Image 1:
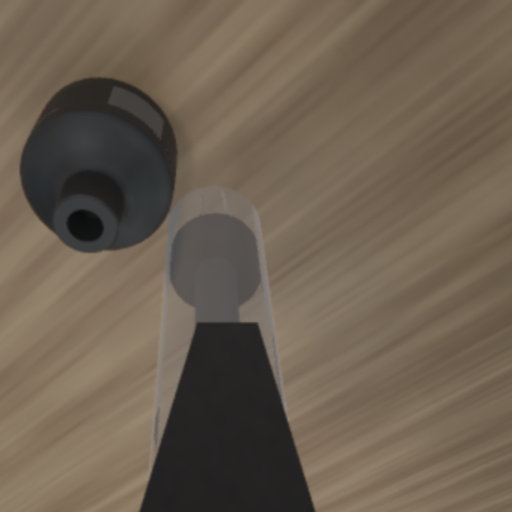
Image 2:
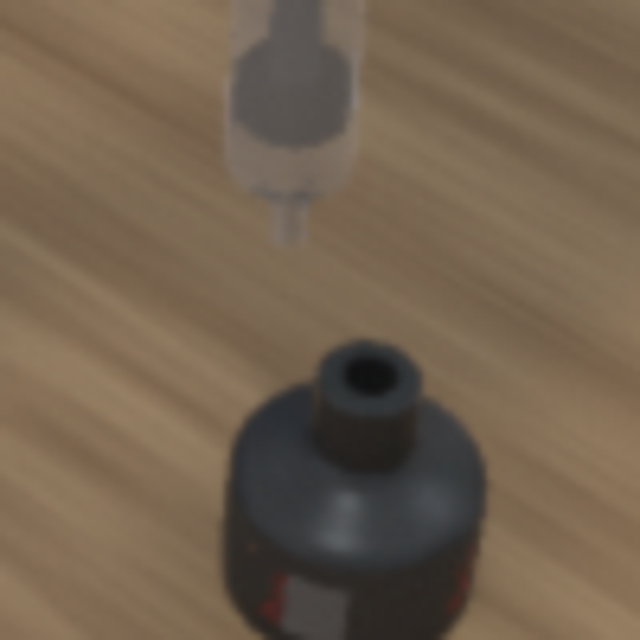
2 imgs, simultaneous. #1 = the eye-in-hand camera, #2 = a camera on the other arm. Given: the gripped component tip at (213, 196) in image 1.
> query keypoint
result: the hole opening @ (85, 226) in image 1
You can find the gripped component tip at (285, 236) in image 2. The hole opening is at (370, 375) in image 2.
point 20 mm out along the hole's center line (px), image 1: (65, 290)
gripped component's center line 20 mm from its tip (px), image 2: (292, 106)
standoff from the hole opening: 0.2 mm
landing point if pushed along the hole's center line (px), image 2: (285, 237)
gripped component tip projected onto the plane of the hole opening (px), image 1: (213, 195)
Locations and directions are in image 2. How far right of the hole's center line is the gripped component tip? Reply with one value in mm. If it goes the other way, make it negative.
-11.6
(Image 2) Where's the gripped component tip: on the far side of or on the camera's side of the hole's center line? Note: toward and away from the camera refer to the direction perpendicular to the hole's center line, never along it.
far side
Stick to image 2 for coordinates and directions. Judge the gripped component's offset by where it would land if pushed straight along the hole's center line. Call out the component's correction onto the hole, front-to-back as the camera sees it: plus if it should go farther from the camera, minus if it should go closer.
-21.4 mm
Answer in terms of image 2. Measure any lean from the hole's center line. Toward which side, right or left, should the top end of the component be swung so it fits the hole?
right
